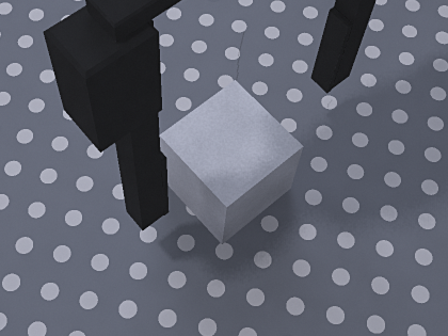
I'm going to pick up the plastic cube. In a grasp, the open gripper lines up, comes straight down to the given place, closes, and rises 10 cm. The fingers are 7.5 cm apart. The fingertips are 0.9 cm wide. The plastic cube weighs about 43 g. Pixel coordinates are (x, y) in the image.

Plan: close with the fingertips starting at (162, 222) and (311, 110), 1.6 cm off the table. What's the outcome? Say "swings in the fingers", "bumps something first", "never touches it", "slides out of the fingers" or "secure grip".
secure grip
